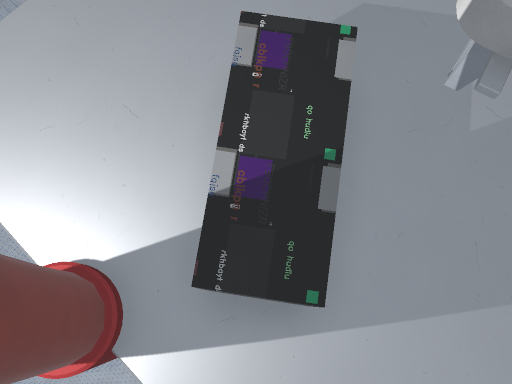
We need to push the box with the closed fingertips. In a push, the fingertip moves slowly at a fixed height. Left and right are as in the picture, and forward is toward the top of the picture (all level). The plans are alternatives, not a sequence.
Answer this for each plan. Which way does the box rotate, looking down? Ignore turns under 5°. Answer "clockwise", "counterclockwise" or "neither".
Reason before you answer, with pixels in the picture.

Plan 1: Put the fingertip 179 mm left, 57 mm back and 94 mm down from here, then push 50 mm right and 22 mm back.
Center of mass: [276, 167]
Path: [188, 198] to [250, 225]
Looking along the push, its line passes 48 mm right of the center of mass.
Pushing on the right turns it counterclockwise.
Answer: counterclockwise

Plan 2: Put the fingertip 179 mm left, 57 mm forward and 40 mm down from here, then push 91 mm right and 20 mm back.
Center of mass: [276, 167]
Path: [182, 31] to [306, 55]
Looking along the push, its line passes 75 mm left of the center of mass.
Pushing on the left turns it clockwise.
Answer: clockwise

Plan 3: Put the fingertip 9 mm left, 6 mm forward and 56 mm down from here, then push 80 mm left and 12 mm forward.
Center of mass: [276, 167]
Path: [410, 105] to [303, 89]
Looking along the push, its line passes 56 mm right of the center of mass.
Pushing on the right turns it counterclockwise.
Answer: counterclockwise

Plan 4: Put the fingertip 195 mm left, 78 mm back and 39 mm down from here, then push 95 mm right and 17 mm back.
Center of mass: [276, 167]
Path: [151, 211] to [293, 237]
Looking along the push, its line passes 58 mm right of the center of mass.
Pushing on the right turns it counterclockwise.
Answer: counterclockwise
